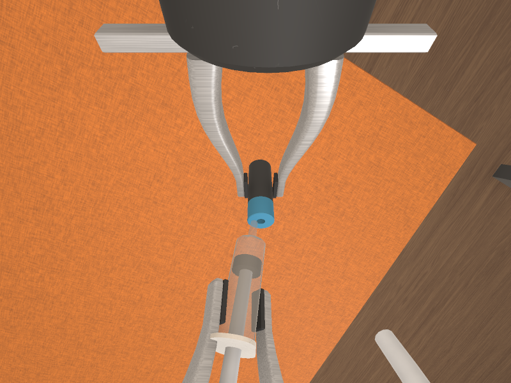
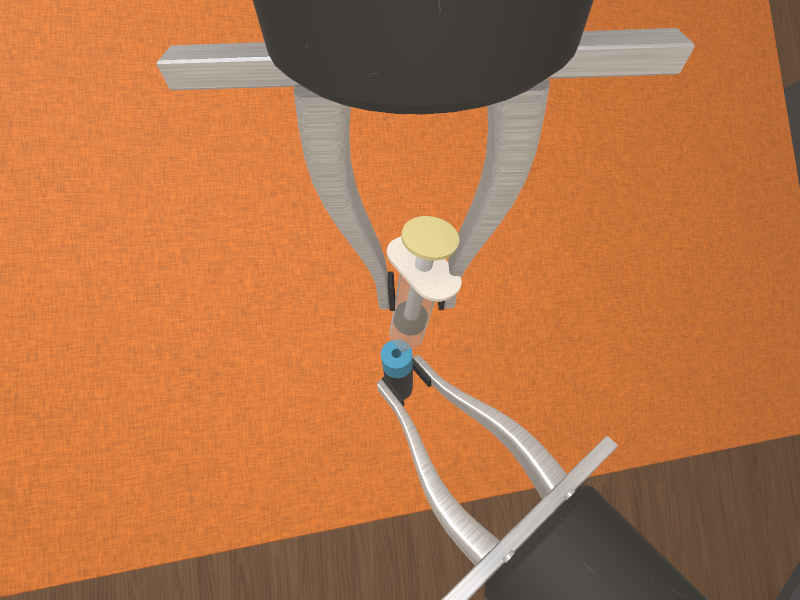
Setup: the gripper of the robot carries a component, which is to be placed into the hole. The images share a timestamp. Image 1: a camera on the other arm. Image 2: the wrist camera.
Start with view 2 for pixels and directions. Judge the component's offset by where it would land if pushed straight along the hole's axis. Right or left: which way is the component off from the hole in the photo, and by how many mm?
Right, 3.4 mm
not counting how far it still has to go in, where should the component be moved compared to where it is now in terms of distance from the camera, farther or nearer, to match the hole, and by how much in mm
nearer, 2.0 mm
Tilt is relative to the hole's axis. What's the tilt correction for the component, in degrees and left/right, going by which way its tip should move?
8° right
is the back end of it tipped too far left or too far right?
right
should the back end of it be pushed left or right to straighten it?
left
